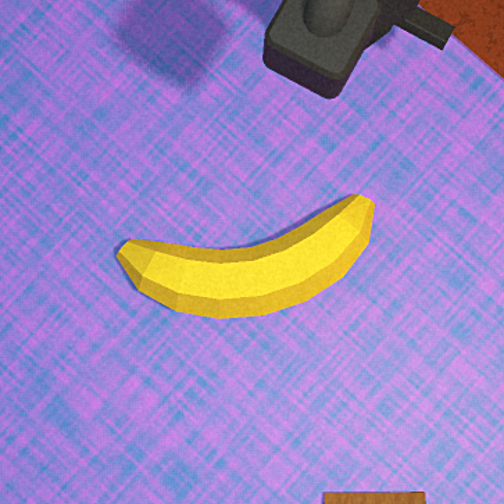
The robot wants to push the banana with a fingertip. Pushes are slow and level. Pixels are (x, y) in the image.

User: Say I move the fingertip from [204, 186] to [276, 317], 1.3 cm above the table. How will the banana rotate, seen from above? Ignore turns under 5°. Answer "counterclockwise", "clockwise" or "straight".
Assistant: counterclockwise
